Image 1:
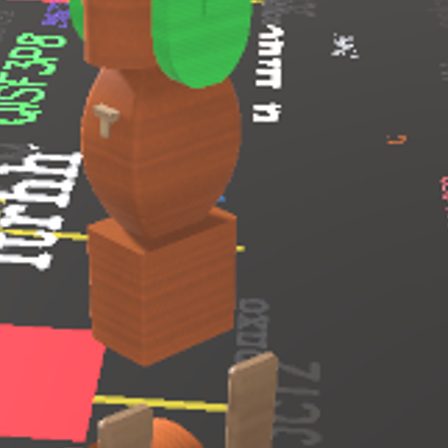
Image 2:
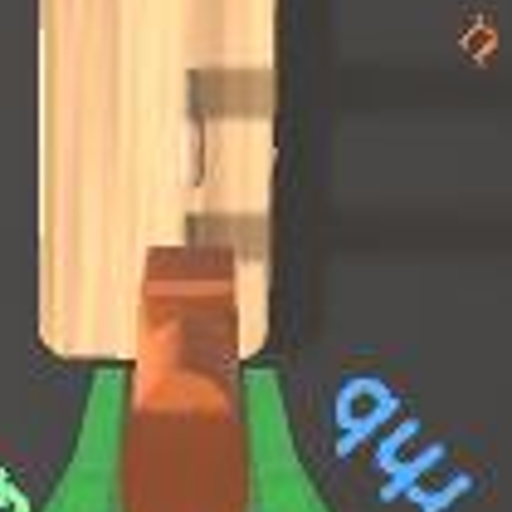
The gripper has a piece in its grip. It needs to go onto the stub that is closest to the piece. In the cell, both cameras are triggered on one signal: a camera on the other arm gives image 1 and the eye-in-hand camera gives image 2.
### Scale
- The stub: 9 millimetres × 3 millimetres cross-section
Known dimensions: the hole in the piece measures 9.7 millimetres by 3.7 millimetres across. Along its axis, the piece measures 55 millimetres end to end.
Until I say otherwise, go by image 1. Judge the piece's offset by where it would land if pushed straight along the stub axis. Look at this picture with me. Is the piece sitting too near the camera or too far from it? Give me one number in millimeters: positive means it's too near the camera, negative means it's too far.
-4.6 mm
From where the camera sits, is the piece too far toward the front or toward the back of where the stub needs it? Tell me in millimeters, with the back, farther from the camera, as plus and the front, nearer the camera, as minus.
+4.6 mm
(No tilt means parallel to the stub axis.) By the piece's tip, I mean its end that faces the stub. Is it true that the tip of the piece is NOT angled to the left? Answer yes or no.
yes
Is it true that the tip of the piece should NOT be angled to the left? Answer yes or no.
no
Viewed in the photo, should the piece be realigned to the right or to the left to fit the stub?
Left
